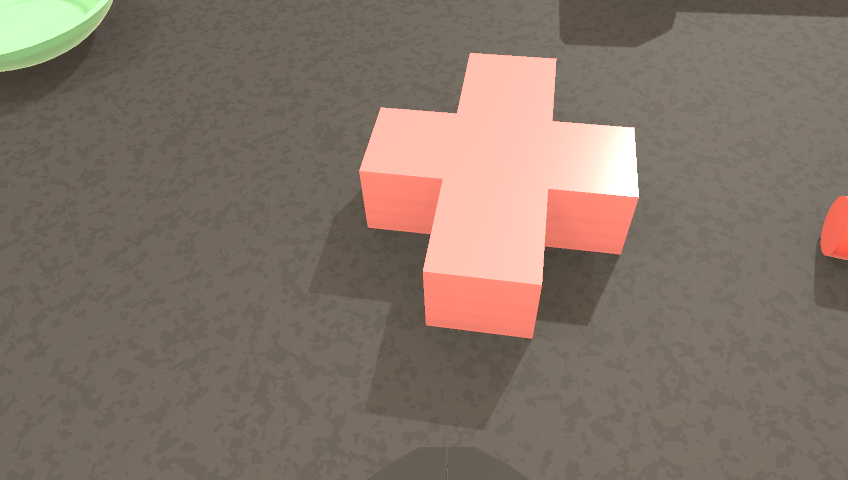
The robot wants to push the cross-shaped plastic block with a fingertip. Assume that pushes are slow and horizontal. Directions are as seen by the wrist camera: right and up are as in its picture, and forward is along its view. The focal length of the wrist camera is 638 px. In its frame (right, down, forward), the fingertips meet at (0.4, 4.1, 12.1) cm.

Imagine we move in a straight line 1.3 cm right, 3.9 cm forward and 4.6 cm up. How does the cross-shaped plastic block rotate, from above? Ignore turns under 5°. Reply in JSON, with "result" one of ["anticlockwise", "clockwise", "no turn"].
{"result": "no turn"}

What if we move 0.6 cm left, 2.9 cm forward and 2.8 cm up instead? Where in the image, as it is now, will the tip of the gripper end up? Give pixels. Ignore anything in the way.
(417, 296)
